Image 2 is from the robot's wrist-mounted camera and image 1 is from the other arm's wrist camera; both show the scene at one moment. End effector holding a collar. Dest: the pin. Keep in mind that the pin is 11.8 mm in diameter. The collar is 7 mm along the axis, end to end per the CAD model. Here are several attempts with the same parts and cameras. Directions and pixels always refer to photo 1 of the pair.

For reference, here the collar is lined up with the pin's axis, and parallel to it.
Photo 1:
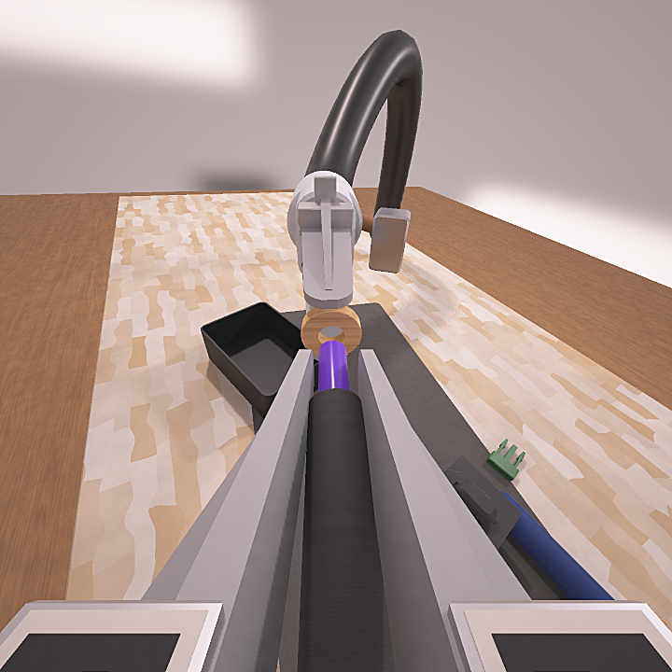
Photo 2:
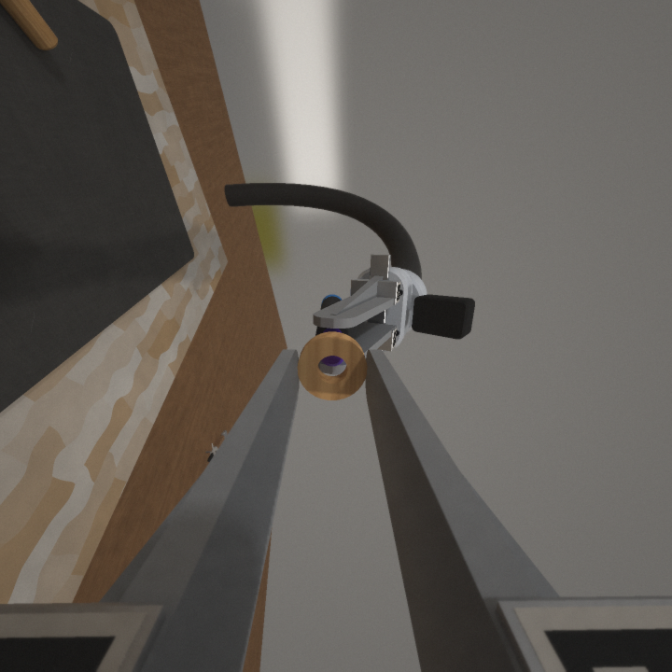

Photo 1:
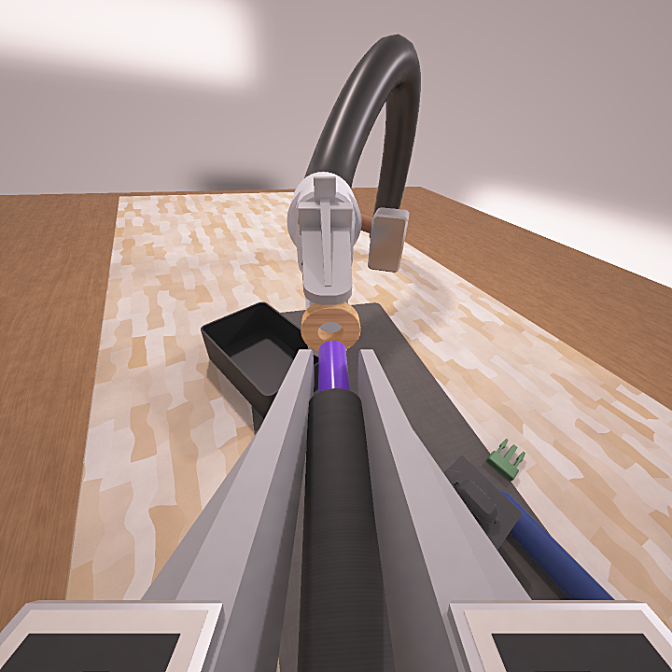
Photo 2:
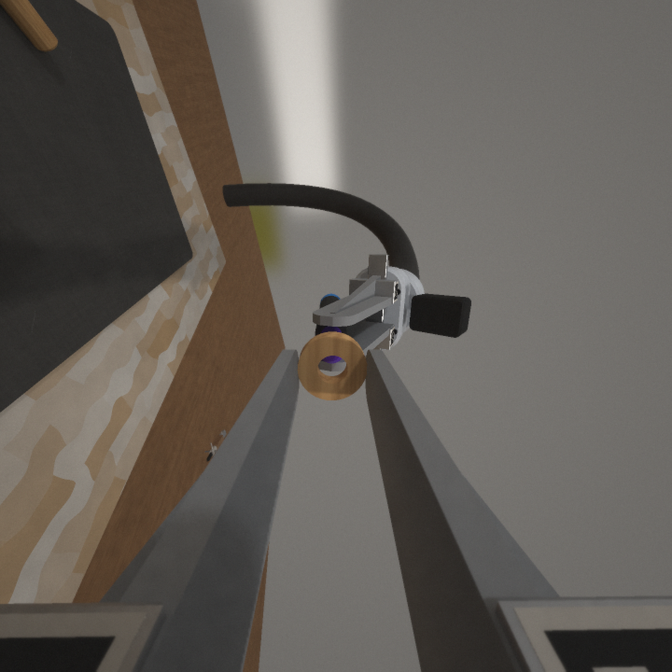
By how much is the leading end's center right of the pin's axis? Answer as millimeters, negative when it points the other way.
-0.2
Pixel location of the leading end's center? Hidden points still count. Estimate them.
[330, 332]
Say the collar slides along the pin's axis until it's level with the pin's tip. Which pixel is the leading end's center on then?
[331, 347]

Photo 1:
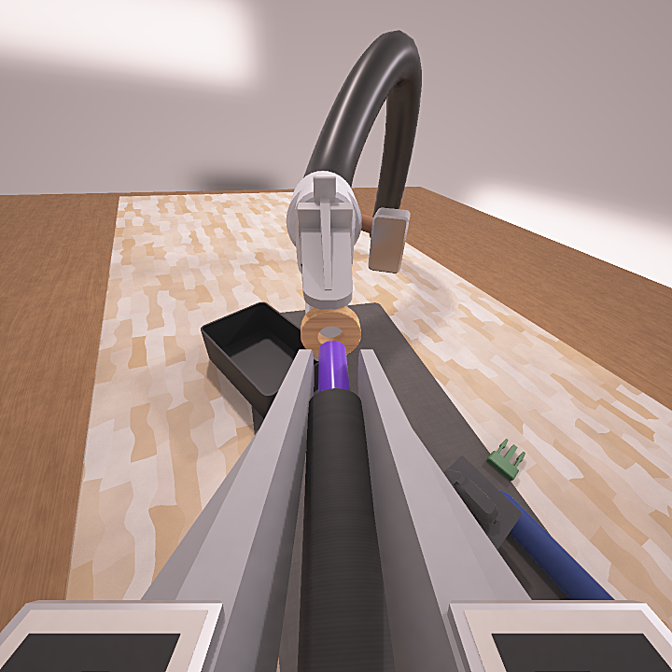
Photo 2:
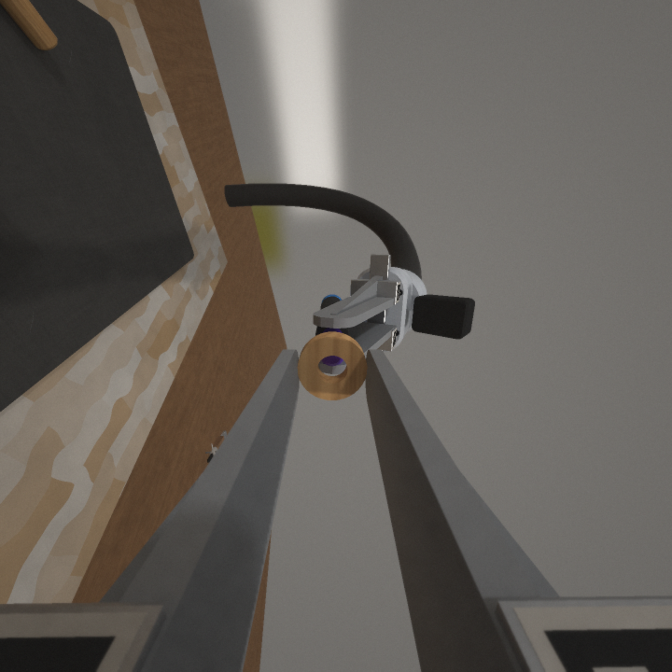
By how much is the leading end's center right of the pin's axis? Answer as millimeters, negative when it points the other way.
-0.2
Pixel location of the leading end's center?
[331, 336]
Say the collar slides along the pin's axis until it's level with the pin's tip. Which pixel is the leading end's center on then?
[331, 347]

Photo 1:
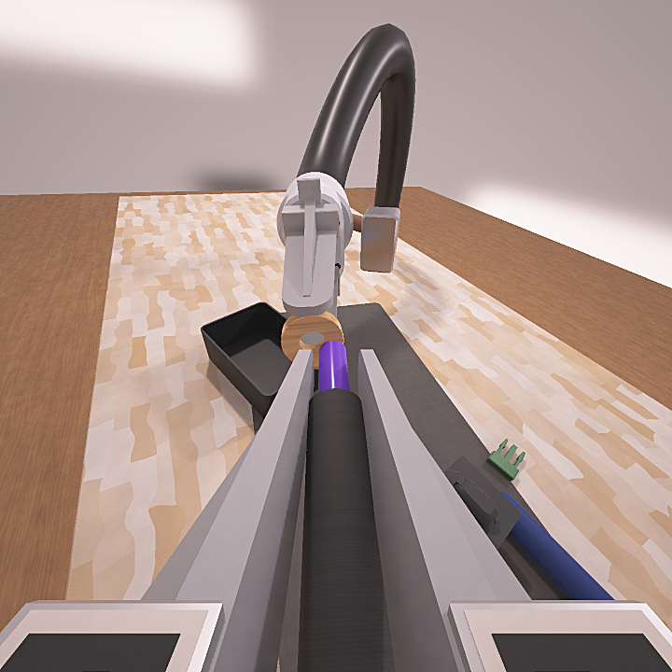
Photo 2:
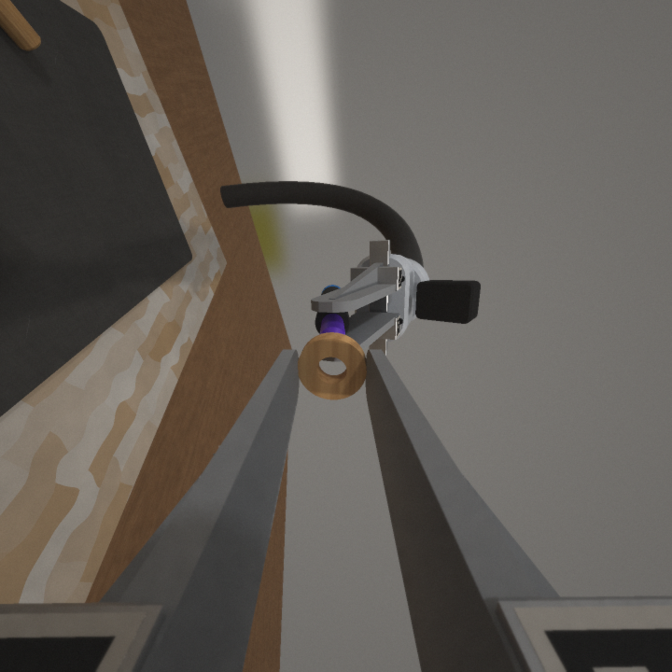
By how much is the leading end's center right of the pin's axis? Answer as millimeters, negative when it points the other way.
-8.5
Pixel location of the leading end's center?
[313, 343]
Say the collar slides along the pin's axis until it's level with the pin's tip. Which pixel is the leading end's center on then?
[312, 348]
